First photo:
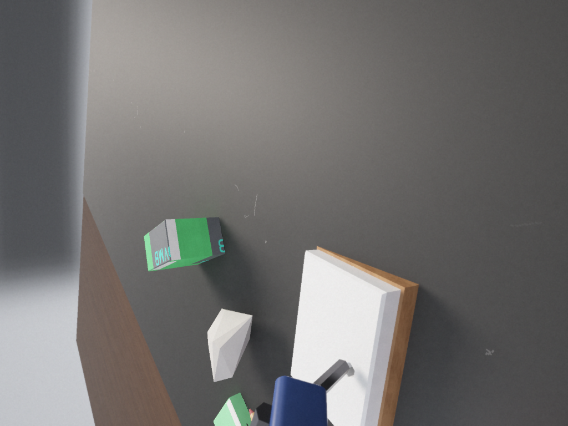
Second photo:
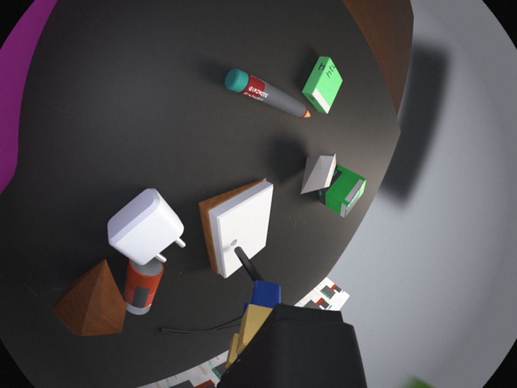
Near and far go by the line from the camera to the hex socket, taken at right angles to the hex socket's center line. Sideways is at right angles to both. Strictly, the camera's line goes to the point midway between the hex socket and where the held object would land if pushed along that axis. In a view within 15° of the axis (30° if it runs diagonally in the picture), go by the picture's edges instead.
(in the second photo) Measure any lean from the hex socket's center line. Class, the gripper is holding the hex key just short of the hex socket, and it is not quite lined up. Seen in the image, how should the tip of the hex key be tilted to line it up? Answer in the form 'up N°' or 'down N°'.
down 15°
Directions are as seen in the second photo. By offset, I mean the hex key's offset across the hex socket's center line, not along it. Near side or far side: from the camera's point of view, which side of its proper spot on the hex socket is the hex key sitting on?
Far side
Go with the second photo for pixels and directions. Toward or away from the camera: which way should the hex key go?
Toward the camera
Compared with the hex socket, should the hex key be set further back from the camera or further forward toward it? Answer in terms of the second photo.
Further forward
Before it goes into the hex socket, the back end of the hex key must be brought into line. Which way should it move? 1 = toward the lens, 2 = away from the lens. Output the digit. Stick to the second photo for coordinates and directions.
2
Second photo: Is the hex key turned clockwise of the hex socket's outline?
Yes.
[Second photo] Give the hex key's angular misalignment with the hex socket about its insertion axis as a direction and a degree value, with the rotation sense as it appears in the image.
clockwise 16 deg
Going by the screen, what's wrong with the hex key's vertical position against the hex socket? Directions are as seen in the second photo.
It's low
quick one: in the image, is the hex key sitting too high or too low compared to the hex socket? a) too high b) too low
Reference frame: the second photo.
b
